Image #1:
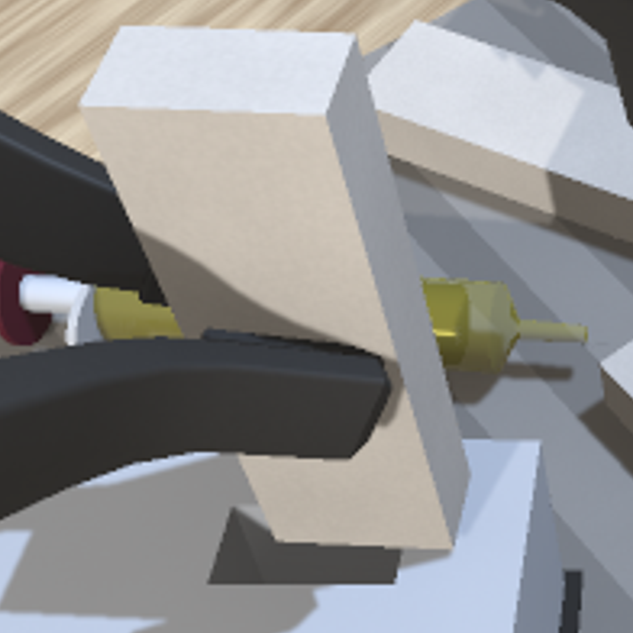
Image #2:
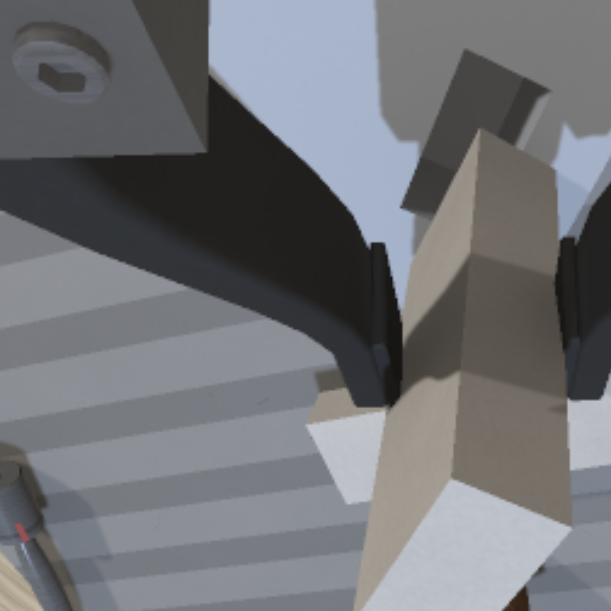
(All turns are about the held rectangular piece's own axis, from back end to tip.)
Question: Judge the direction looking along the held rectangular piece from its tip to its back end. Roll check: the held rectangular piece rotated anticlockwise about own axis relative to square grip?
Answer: Yes
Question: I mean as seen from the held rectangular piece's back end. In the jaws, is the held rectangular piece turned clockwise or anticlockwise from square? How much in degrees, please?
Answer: Clockwise, 29°
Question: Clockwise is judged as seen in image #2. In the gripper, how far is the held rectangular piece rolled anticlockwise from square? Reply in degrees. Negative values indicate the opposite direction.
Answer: -29
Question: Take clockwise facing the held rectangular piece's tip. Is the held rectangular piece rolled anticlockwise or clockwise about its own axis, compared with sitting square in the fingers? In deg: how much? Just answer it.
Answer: Anticlockwise, 29°
